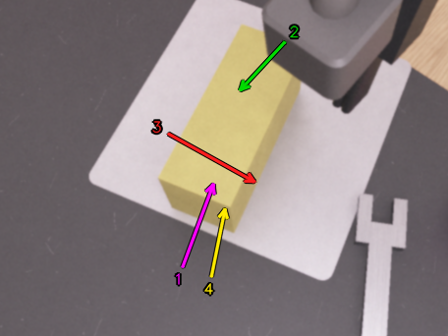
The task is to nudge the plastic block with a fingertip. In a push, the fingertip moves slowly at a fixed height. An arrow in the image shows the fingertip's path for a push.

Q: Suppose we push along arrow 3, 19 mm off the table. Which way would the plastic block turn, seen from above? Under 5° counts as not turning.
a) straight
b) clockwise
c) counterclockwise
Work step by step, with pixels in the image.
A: The push goes from [168, 134] to [254, 181].
In the image, it goes mostly right.
The center of mass is at [237, 128]. Projected to the push's height, it's at [238, 137].
The push's line passes below the center of mass.
Pushing right, below the center of mass, turns it counterclockwise.
Answer: c
